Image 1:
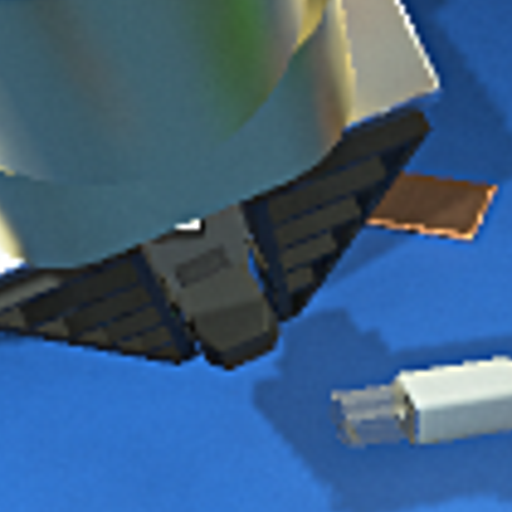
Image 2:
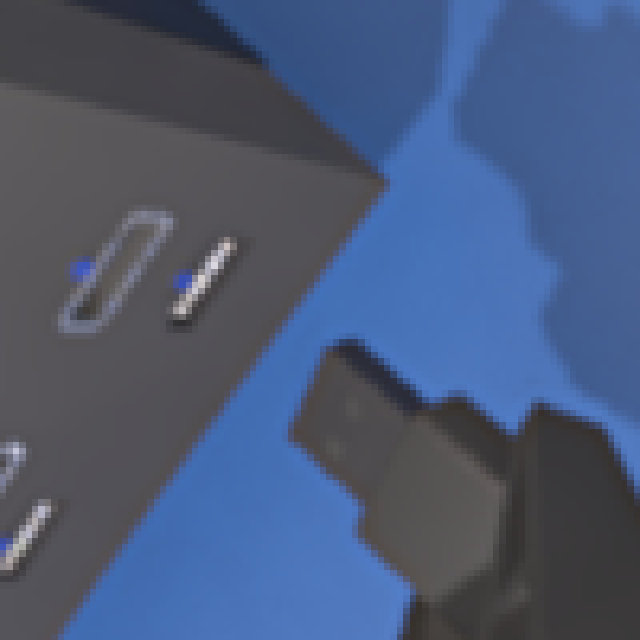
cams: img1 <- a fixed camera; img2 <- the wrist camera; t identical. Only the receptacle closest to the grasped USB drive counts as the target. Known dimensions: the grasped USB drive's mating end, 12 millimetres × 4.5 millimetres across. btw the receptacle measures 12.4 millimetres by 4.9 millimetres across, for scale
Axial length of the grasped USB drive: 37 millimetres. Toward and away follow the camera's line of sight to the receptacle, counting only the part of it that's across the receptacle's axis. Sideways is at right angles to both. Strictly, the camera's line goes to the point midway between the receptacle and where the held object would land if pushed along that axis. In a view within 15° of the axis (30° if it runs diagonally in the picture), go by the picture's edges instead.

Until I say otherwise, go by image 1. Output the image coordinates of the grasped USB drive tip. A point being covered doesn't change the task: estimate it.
(200, 263)
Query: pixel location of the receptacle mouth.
(179, 232)
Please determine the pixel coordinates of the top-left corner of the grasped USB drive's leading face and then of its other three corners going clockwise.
(172, 266), (221, 244), (227, 259), (178, 282)
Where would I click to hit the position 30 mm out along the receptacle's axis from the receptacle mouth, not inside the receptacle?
(207, 297)
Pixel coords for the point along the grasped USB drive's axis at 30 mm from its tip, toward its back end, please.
(238, 333)
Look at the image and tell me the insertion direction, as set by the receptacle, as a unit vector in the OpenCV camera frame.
[-0.15, -0.49, 0.86]
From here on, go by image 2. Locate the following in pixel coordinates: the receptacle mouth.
(211, 283)
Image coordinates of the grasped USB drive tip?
(318, 385)
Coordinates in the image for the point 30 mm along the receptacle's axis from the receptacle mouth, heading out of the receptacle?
(404, 481)
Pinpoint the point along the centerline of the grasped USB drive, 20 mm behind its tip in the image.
(465, 516)
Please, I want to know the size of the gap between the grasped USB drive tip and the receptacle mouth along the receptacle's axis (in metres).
0.0173 m
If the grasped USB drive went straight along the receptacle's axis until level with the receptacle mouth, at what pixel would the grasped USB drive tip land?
(210, 274)
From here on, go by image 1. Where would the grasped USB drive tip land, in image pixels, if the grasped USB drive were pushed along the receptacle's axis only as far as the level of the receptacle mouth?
(184, 226)
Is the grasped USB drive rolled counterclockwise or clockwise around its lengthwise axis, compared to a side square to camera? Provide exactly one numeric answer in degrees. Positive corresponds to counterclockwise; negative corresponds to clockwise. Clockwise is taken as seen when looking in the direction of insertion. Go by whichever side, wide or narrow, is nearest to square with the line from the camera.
-5
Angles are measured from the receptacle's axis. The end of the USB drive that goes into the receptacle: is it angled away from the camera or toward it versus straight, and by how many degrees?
Toward the camera, 2°
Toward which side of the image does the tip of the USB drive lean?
Left
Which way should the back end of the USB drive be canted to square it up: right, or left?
It should be canted left.
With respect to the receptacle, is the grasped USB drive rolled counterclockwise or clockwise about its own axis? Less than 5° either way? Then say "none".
Counterclockwise
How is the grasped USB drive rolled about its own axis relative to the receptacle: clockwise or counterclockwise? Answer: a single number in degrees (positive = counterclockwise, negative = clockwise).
20
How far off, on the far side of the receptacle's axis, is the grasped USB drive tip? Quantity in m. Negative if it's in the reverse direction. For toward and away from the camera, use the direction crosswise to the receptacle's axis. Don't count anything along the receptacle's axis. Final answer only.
-0.0010
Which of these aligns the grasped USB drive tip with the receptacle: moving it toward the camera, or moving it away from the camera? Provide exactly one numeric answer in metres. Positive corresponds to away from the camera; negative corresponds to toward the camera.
0.0010
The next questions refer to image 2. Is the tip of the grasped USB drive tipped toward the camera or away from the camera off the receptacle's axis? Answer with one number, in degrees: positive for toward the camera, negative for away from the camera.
0
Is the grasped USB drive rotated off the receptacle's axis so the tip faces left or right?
Left
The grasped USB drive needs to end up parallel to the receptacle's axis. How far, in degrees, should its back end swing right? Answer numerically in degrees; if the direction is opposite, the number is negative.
-4
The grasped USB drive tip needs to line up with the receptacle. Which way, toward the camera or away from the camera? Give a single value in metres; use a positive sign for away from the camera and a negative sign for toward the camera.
0.0017
